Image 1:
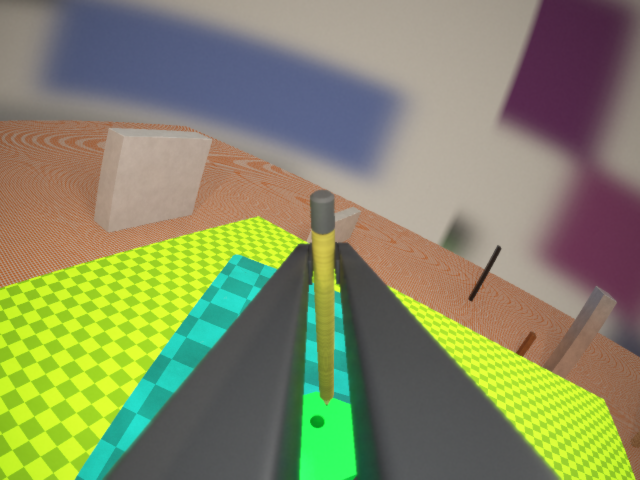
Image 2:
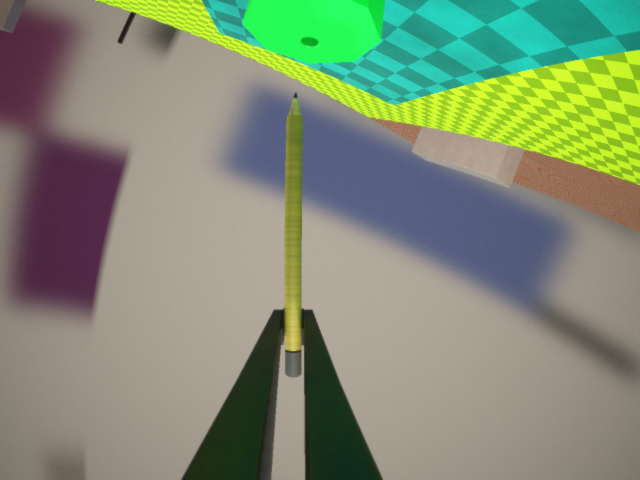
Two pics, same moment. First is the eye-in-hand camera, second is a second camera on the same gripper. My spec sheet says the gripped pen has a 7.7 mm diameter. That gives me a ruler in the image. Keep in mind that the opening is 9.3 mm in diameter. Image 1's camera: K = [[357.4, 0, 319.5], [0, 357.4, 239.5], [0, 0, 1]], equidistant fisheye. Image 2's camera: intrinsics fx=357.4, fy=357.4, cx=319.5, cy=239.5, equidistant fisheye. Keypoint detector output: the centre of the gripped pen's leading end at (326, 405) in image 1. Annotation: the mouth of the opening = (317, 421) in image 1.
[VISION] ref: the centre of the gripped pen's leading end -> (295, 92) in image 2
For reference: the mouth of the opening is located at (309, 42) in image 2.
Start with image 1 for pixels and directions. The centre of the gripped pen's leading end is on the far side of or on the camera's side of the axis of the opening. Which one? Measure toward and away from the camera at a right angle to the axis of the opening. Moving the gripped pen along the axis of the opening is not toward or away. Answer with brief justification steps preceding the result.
Image 1: leading end at (326, 405), opening at (317, 421)
Image 2: leading end at (295, 92), opening at (309, 42)
Let g be the gap along the axis, d the offset away from image 1's camera, and s the offset to the right in image 1
s ≈ 2.7 mm
In image 1 it looks 10.5 mm out along the axis: 0.43 g + 0.9 d - 0.01 s = 10.5
In image 2 it looks 25.3 mm out along the axis: 0.84 g + 0.53 d - 0.1 s = 25.3
Solving: g = 33.0 mm, d = -4.1 mm
=> Camera's side

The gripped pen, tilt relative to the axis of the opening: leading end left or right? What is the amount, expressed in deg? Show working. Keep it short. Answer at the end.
Leading end at (326, 405)
50 mm back along its center line: (325, 355)
If it were straight, that would be at (342, 356)
The difference has a component of 15.8 px left
At about 2.18 px/mm, that's 15.8 / 2.18 = 7.2 mm
Its back end leans asin(7.2 / 50) = 8° that way, so its leading end points right
=> 8° right

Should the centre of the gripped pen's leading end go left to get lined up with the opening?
Yes
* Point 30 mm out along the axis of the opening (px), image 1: (323, 400)
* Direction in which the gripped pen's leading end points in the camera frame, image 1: [0.02, 0.81, 0.59]
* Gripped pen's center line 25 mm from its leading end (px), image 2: (294, 141)
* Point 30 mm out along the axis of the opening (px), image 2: (299, 91)
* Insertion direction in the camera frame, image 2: [0.15, -0.99, 0.03]
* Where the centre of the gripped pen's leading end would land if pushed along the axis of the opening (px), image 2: (307, 37)
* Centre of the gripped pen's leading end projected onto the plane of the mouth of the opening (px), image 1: (319, 427)

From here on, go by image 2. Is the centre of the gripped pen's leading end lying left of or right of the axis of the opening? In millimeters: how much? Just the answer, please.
1.9 mm left

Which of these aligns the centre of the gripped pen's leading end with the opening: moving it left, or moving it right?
Right

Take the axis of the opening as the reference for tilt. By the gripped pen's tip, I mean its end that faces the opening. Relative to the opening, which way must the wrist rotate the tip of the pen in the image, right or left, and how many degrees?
Right, 9 degrees

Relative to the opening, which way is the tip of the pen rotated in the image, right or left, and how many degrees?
Left, 9 degrees
